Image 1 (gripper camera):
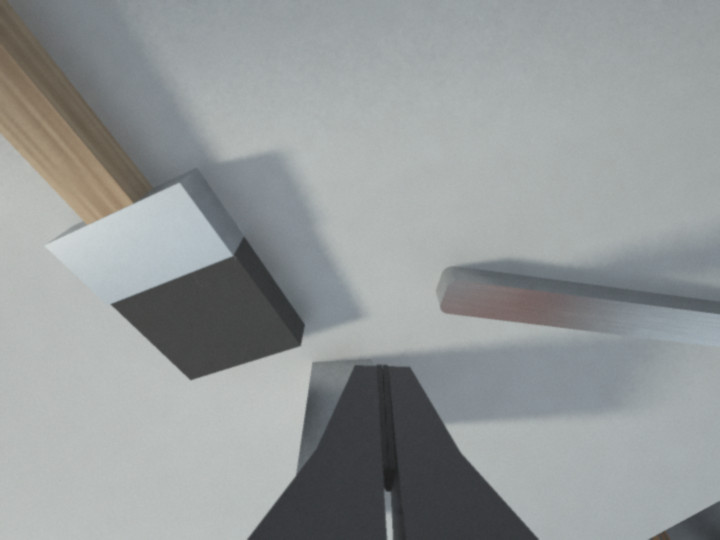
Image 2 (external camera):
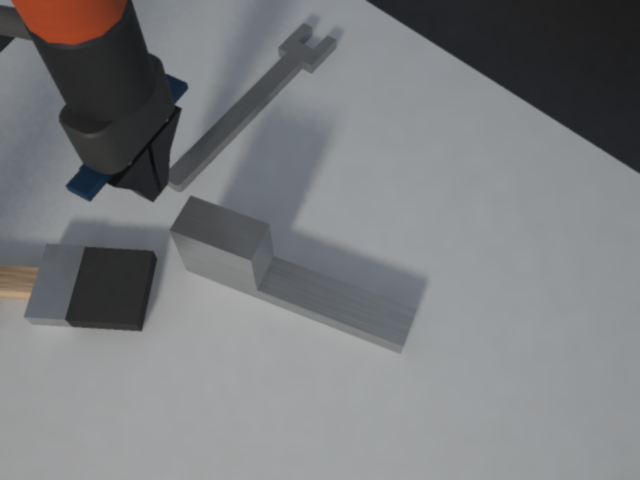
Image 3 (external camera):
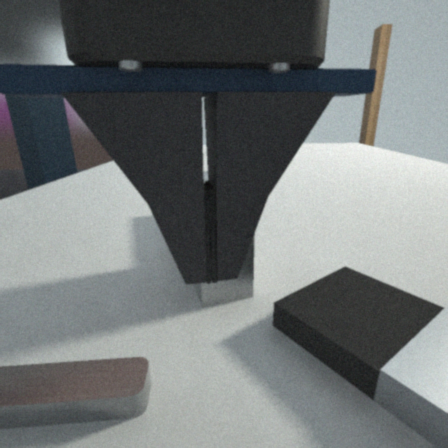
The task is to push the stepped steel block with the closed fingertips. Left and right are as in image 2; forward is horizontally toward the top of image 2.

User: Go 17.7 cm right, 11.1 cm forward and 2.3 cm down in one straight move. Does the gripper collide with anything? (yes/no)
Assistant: no
